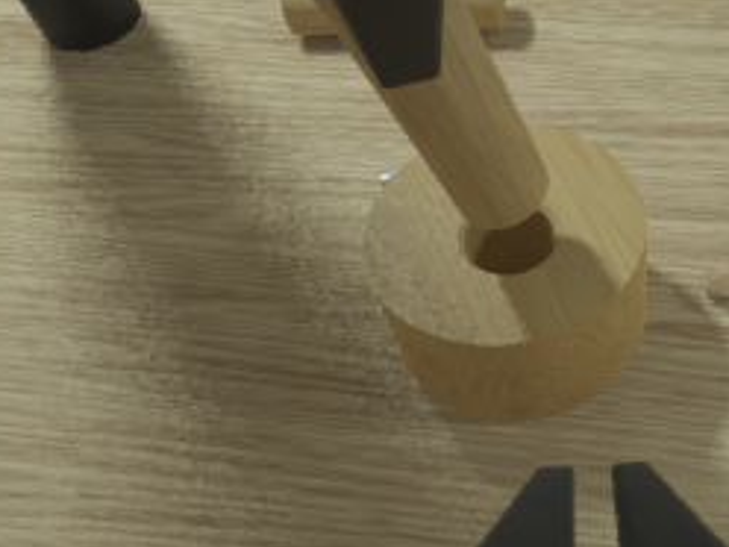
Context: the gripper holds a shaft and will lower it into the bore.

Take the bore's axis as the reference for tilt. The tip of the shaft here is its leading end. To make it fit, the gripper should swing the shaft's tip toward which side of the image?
Left

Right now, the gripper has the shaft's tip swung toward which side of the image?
Right

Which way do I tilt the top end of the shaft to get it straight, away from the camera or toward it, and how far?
Away from the camera, 4 degrees

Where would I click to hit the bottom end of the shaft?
[502, 188]

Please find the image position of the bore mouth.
[508, 235]

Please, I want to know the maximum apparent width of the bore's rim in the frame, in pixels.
92

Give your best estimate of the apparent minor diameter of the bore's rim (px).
70

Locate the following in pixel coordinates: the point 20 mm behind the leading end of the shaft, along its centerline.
[479, 149]

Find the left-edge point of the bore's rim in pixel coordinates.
[463, 243]

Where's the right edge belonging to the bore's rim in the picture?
[553, 226]

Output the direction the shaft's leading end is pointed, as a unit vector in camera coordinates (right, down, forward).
[0.28, 0.41, 0.87]

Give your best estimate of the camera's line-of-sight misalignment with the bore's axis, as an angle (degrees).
41

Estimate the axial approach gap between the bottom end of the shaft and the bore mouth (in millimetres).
23

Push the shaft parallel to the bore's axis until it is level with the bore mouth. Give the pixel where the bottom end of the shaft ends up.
[511, 235]

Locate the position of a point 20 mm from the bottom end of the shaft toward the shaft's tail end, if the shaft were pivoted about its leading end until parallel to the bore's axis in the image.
[493, 141]
